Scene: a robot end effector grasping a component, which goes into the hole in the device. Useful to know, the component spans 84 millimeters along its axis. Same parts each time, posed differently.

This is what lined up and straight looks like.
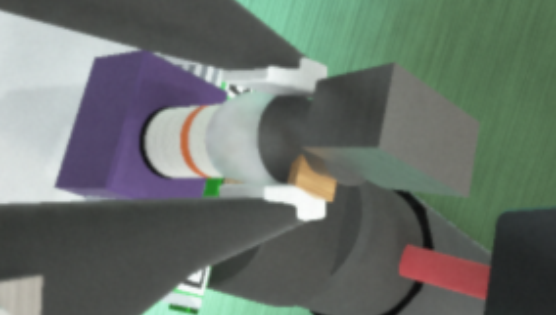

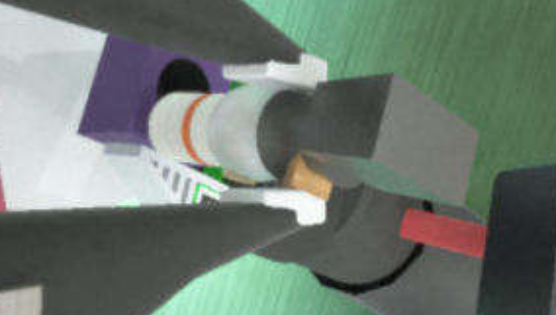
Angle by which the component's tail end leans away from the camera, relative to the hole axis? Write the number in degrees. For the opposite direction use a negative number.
-2

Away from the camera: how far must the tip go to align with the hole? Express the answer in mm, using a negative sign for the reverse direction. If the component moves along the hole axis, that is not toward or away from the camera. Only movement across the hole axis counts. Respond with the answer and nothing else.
10.6

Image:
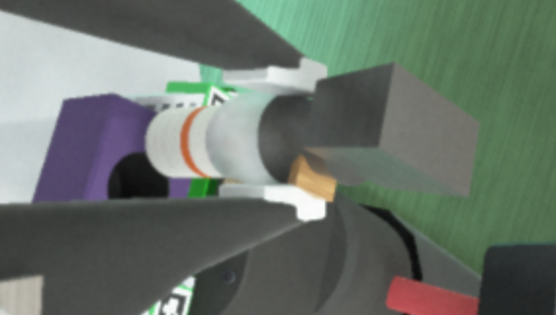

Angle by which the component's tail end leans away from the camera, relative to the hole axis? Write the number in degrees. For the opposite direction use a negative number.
0

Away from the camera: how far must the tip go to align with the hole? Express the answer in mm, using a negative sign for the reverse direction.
-9.2

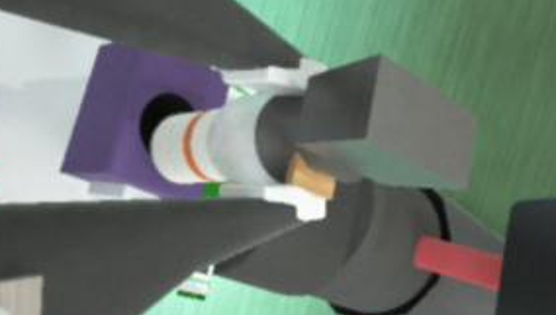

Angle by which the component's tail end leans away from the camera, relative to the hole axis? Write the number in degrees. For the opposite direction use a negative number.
0

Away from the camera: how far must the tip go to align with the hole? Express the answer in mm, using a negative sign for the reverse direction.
-0.9

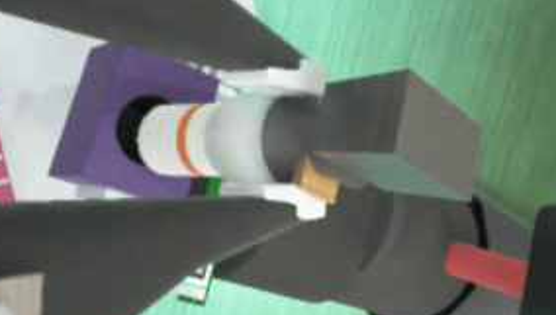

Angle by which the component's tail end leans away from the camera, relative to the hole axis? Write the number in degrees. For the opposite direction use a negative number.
15

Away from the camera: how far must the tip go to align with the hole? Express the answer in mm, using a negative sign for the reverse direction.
-1.7

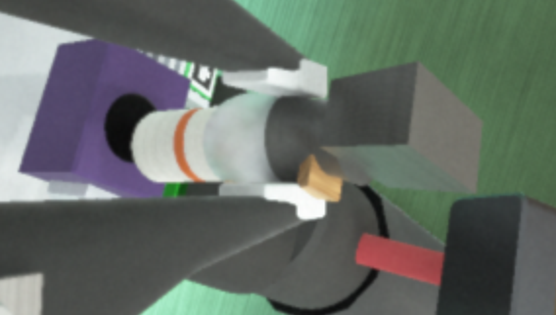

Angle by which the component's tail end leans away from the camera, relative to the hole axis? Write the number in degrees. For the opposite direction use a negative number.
4

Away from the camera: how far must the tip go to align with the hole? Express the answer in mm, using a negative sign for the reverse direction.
2.9

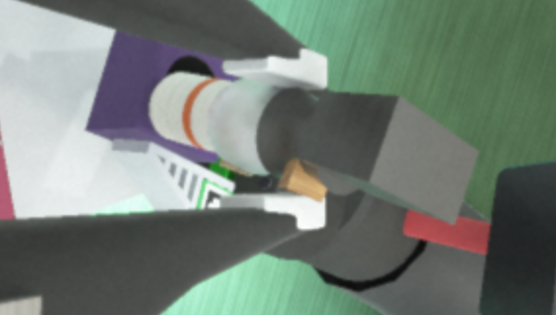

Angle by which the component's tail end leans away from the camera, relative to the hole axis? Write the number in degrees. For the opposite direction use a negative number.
-3

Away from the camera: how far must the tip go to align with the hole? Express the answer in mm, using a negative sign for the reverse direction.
13.1

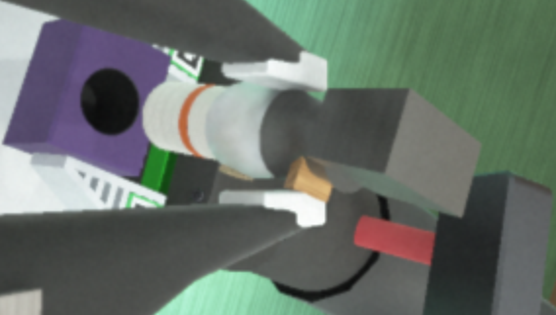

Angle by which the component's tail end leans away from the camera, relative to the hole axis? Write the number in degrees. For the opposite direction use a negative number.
1

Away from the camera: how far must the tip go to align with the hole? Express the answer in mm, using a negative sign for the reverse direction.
-1.8
